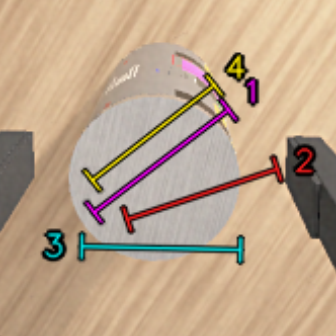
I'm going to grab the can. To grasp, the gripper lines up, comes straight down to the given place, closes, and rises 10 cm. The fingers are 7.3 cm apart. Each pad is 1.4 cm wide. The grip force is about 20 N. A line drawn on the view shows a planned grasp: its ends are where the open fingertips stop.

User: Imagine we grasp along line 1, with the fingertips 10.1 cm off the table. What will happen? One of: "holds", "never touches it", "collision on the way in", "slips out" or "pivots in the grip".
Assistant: holds
